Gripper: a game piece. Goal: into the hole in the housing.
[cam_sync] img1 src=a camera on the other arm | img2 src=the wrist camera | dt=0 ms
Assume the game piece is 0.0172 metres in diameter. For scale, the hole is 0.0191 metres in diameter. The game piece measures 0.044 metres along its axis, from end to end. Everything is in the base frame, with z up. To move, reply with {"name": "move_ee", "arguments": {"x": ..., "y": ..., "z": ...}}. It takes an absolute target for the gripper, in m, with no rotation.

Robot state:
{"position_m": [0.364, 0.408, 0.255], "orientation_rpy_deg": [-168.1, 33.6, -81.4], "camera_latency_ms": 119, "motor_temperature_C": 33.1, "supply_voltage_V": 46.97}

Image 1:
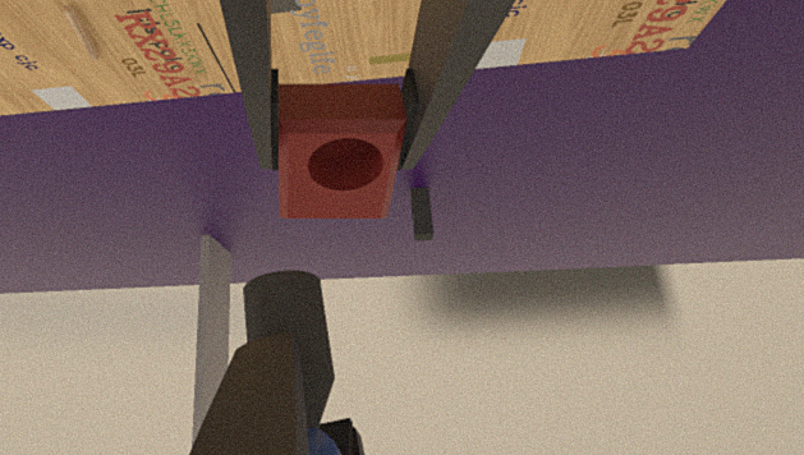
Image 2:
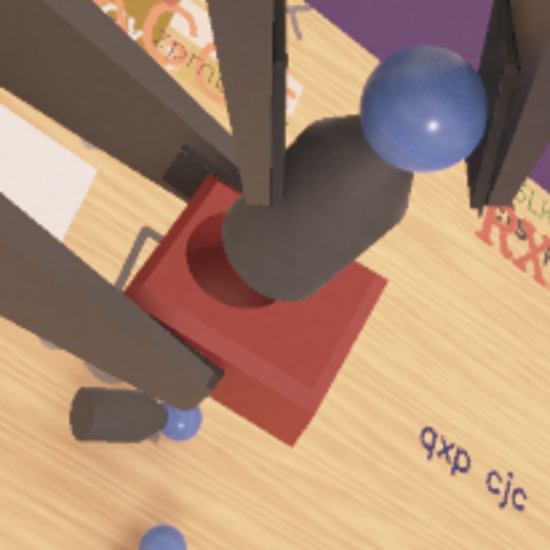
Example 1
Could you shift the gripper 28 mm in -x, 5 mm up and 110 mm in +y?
{"name": "move_ee", "arguments": {"x": 0.336, "y": 0.518, "z": 0.260}}
